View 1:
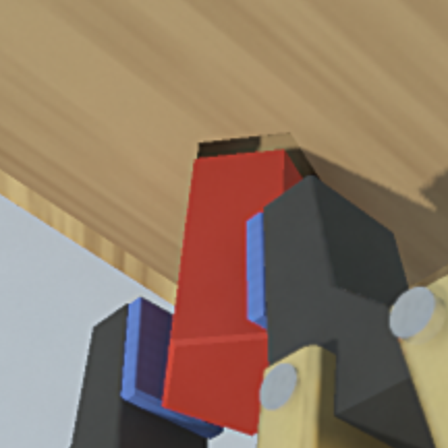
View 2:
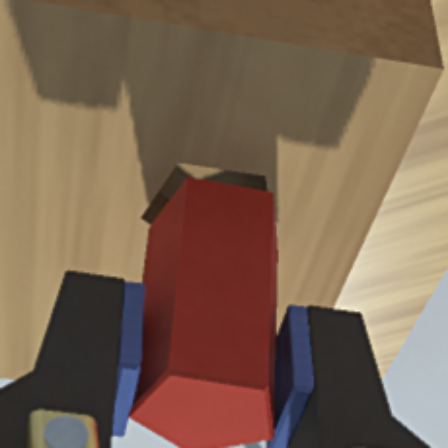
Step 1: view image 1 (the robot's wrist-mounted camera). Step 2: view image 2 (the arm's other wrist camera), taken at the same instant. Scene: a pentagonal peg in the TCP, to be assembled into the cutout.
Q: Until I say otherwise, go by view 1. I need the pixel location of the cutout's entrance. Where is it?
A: (255, 185)
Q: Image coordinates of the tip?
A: (249, 199)
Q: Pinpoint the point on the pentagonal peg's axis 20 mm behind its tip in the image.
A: (242, 307)
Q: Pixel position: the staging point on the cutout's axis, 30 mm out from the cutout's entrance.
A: (239, 359)
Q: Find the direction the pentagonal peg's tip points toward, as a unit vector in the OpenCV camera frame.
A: [0.05, -0.71, 0.70]
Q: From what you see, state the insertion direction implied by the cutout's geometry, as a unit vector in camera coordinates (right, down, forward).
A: [0.08, -0.73, 0.68]
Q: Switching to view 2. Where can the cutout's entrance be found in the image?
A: (211, 212)
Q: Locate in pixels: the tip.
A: (218, 223)
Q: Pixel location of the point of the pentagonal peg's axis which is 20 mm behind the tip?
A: (210, 336)
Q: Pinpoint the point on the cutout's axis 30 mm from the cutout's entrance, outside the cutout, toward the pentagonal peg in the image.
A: (206, 388)
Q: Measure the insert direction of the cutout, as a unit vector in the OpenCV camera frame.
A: [0.02, -0.82, 0.57]
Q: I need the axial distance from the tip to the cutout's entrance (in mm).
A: 1.9 mm
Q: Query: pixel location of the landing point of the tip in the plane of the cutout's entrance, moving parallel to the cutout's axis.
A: (218, 213)
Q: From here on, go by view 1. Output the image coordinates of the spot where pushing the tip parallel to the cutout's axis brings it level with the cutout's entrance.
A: (250, 189)
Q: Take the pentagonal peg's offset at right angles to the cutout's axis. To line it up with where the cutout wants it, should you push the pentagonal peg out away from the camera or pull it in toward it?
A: Pull in
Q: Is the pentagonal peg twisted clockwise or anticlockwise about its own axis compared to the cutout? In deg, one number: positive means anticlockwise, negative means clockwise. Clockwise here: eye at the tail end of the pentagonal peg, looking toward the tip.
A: -1
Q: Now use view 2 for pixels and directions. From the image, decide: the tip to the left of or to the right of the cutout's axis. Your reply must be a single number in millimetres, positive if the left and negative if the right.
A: -1.1
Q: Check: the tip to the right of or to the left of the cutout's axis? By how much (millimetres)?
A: Right, 1.1 mm
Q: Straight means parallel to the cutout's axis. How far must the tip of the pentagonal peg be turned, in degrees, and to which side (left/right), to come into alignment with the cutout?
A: 2 degrees, left
